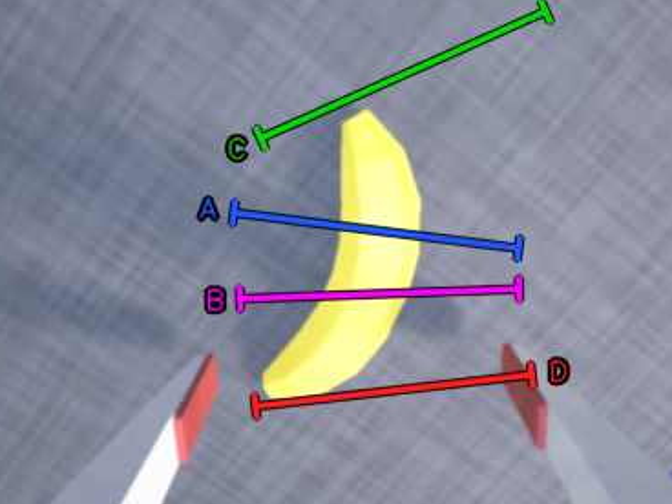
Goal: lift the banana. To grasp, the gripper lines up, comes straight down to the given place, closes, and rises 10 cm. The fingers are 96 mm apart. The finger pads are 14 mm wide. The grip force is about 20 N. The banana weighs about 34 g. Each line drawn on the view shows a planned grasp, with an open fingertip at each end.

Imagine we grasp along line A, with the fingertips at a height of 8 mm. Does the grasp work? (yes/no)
yes
